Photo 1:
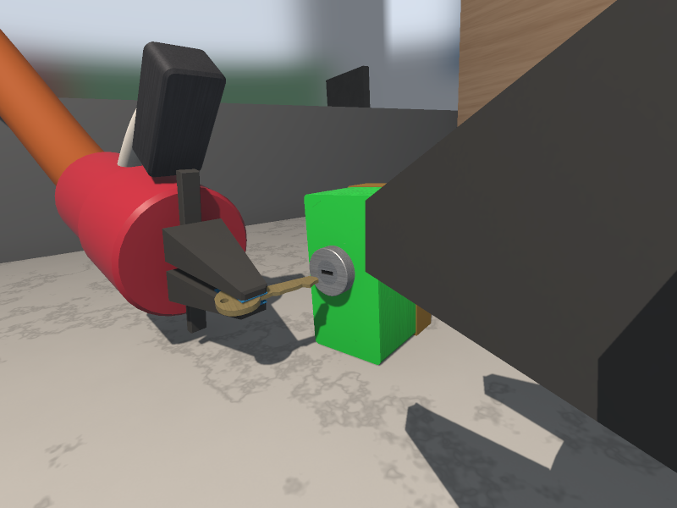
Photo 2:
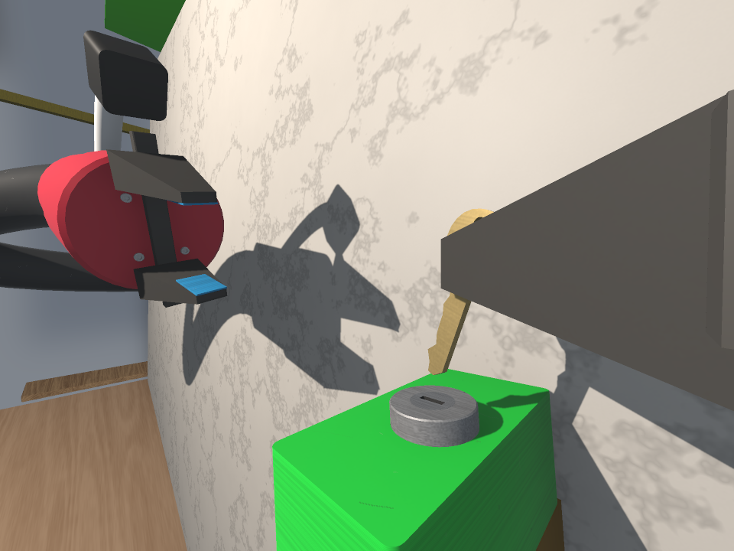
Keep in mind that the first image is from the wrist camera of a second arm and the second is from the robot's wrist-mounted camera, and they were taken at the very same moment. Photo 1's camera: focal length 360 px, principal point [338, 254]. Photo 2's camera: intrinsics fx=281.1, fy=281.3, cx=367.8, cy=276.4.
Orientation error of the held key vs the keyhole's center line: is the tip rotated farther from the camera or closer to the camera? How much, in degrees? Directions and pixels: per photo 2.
12 degrees farther

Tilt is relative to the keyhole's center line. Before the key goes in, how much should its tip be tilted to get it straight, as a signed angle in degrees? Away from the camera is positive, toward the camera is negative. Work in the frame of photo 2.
-12°

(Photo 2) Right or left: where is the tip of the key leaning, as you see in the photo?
left

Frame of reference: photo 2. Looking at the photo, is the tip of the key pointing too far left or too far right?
It's pointing too far left.

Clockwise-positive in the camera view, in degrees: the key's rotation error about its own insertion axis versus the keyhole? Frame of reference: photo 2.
13°

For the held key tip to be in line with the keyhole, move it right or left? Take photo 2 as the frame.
Left

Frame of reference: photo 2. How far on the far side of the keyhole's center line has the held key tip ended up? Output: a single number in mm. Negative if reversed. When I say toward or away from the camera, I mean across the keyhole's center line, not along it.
1.5
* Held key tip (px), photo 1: [317, 279]
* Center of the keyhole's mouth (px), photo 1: [327, 272]
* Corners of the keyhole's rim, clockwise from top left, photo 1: [321, 269], [333, 271], [333, 275], [321, 273]
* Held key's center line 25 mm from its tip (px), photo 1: [273, 291]
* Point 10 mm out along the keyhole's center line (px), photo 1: [315, 277]
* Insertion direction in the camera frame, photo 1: [0.62, -0.24, 0.75]
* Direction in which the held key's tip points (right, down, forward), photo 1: [0.87, -0.20, 0.44]
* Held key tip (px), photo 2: [432, 372]
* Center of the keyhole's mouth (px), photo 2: [432, 400]
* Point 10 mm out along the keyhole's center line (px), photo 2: [430, 369]
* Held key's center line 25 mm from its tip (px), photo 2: [456, 302]
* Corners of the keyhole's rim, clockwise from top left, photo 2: [419, 398], [423, 395], [445, 402], [441, 405]
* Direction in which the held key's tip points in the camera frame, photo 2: [-0.24, 0.94, 0.24]
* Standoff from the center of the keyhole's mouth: 8.5 mm
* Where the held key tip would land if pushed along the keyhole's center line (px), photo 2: [434, 398]
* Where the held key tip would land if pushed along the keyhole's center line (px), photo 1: [327, 275]
